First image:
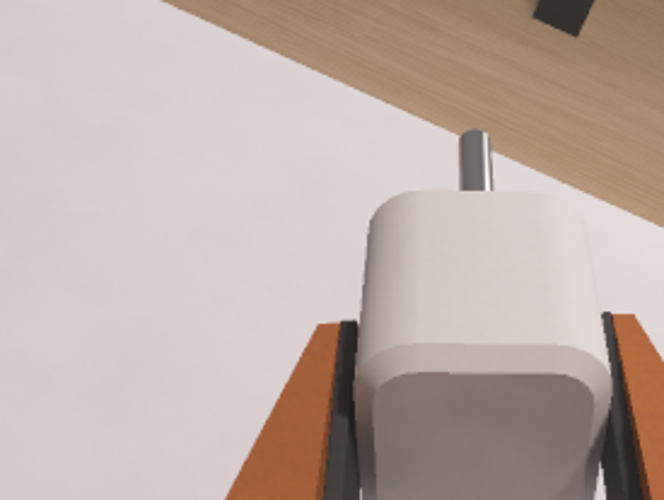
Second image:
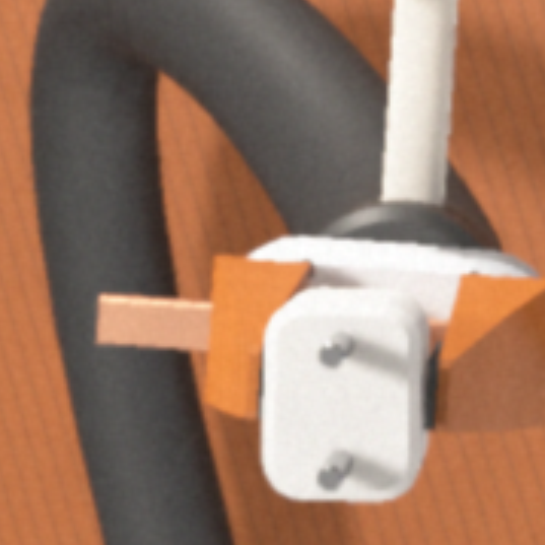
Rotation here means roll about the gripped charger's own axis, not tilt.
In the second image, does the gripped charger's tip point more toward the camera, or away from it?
toward
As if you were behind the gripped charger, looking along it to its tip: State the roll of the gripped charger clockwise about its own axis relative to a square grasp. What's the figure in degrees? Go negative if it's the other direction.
3
